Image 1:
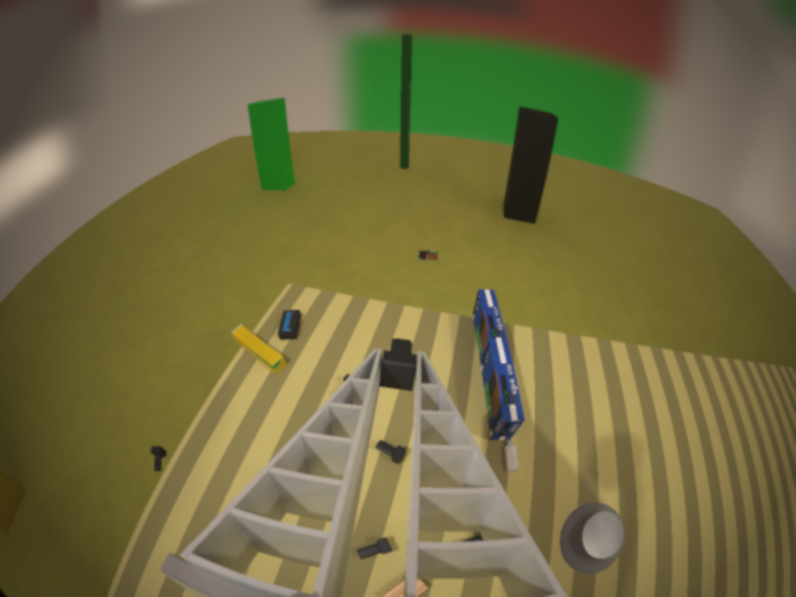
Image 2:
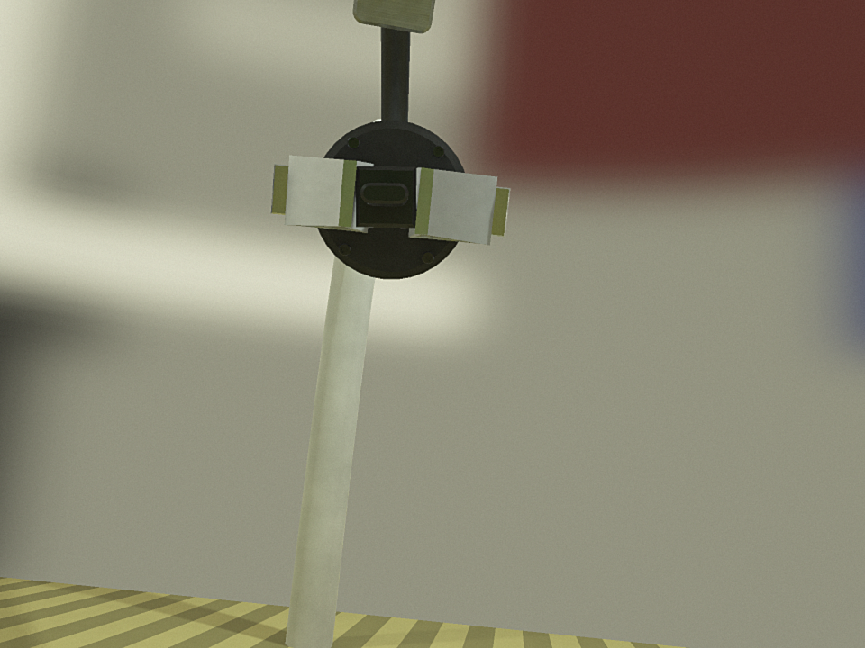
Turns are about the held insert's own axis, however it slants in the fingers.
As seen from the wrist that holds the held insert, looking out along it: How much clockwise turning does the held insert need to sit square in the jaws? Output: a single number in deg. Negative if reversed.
-5
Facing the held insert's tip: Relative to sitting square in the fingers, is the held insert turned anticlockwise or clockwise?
Anticlockwise
